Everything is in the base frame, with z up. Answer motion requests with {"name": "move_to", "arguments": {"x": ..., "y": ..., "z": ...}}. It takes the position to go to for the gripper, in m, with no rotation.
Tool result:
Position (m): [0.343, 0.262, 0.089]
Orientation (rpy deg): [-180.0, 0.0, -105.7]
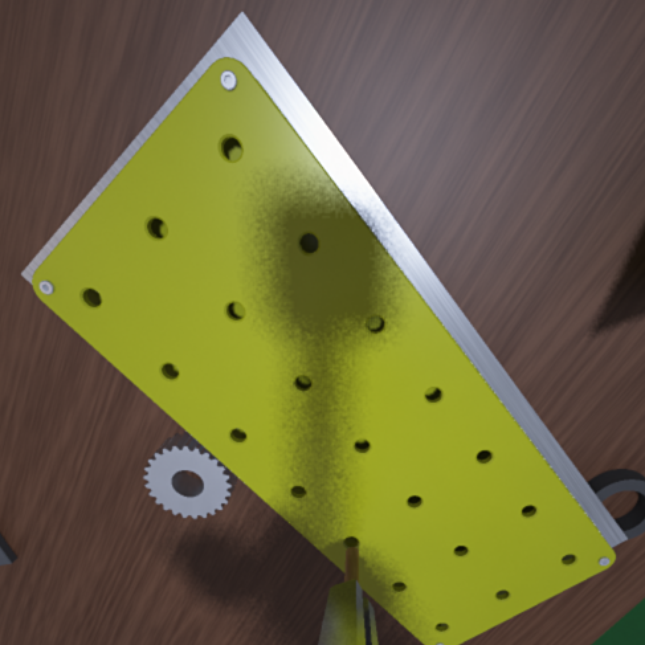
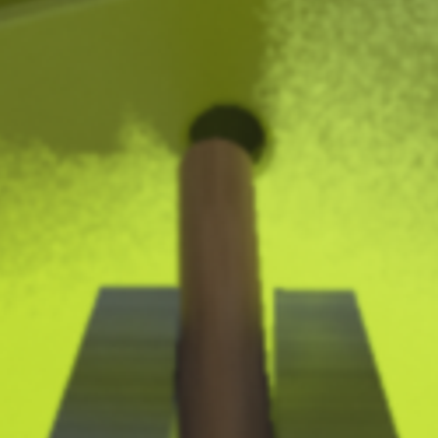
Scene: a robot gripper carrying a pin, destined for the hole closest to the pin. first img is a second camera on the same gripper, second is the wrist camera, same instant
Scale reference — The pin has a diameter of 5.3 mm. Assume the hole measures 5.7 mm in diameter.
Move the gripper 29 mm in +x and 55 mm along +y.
{"name": "move_to", "arguments": {"x": 0.372, "y": 0.317, "z": 0.089}}

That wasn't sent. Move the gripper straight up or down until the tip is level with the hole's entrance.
{"name": "move_to", "arguments": {"x": 0.343, "y": 0.262, "z": 0.085}}
